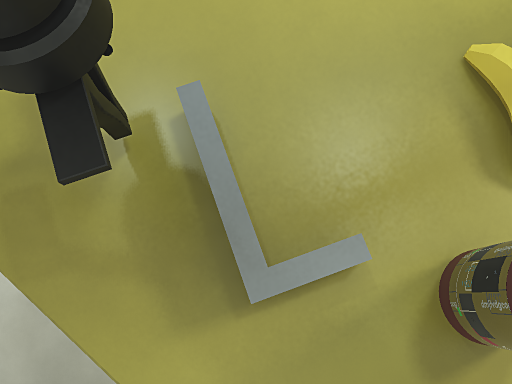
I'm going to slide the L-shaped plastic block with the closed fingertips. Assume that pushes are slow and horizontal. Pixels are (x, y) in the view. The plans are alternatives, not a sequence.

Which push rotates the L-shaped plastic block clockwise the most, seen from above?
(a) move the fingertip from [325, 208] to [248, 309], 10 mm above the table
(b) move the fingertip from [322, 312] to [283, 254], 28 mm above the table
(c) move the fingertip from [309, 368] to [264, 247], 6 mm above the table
(a)

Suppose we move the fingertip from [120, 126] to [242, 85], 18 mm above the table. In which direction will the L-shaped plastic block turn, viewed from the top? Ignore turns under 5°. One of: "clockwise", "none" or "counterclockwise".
clockwise

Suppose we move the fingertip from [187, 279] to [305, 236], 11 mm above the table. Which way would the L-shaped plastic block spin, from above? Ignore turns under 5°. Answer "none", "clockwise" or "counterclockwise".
counterclockwise

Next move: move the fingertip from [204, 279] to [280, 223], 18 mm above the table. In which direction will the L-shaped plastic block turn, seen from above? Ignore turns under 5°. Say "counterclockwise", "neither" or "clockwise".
counterclockwise

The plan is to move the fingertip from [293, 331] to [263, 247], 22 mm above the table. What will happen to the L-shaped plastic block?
It slides along with almost no turn.

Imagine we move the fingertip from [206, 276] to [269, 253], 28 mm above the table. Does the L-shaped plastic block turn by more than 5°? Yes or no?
Yes

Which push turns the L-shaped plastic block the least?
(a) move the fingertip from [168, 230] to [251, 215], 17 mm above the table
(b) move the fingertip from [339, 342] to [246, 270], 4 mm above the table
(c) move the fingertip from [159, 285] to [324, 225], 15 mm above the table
(a)

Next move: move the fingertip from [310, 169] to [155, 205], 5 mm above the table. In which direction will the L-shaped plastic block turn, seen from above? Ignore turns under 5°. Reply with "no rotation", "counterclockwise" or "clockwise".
counterclockwise

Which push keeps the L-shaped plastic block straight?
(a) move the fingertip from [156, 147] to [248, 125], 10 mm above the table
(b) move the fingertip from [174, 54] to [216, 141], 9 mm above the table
(b)

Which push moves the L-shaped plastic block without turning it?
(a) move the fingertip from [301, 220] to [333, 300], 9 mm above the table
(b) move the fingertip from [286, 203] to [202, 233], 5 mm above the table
(b)
